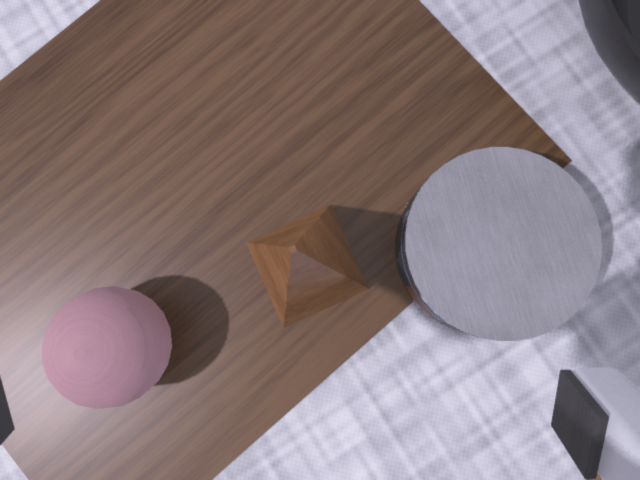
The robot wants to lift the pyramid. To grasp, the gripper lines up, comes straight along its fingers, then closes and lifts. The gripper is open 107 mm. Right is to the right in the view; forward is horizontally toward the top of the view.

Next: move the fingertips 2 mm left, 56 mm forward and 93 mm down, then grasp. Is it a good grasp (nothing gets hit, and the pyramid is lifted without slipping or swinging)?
No.

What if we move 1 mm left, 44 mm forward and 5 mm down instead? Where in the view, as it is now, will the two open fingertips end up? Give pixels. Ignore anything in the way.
(35, 186) and (529, 178)

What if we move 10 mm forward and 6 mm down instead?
(30, 347) and (538, 342)

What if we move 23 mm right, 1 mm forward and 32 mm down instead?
(177, 368) and (587, 365)
